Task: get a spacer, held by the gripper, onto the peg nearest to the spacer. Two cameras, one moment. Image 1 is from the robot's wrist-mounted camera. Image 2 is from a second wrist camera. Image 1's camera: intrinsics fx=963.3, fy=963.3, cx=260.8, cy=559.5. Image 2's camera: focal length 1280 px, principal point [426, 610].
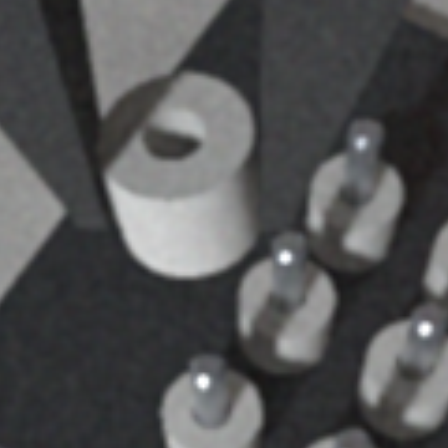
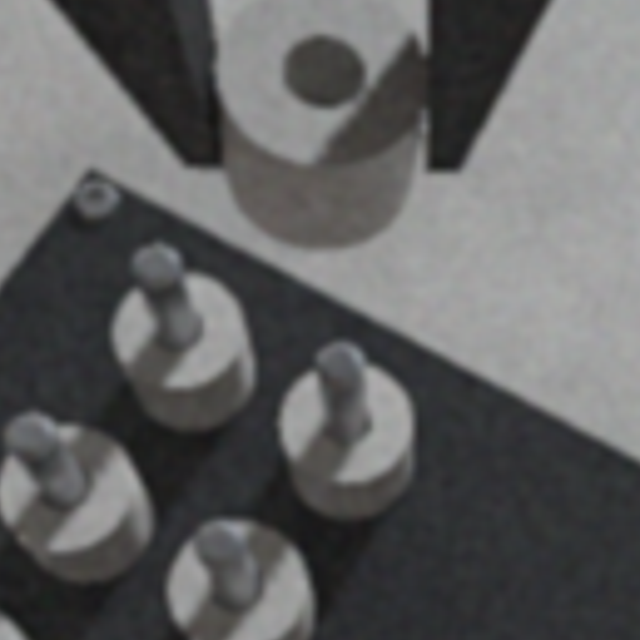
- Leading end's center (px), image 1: [193, 217]
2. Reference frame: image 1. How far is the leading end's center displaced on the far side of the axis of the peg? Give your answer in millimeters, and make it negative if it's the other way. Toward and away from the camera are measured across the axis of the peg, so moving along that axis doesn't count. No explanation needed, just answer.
0.1
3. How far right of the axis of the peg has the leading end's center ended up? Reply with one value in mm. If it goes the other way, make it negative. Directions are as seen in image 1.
-0.2
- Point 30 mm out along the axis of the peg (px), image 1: [199, 266]
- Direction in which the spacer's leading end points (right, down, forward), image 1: [0.09, 0.32, 0.94]
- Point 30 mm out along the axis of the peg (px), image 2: [324, 231]
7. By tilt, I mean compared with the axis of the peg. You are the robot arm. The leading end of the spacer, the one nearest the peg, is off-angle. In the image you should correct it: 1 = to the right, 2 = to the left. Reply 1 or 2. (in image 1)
2
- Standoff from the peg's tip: 41.1 mm
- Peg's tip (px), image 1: [207, 366]
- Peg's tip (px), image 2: [339, 363]
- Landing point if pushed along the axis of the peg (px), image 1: [206, 366]
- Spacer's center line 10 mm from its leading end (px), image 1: [180, 163]
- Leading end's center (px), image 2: [319, 168]
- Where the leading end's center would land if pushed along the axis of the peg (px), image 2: [341, 363]
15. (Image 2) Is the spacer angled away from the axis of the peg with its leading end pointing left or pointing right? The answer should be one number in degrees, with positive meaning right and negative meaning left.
-5
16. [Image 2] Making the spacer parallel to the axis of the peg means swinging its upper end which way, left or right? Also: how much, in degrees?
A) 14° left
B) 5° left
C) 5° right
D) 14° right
B
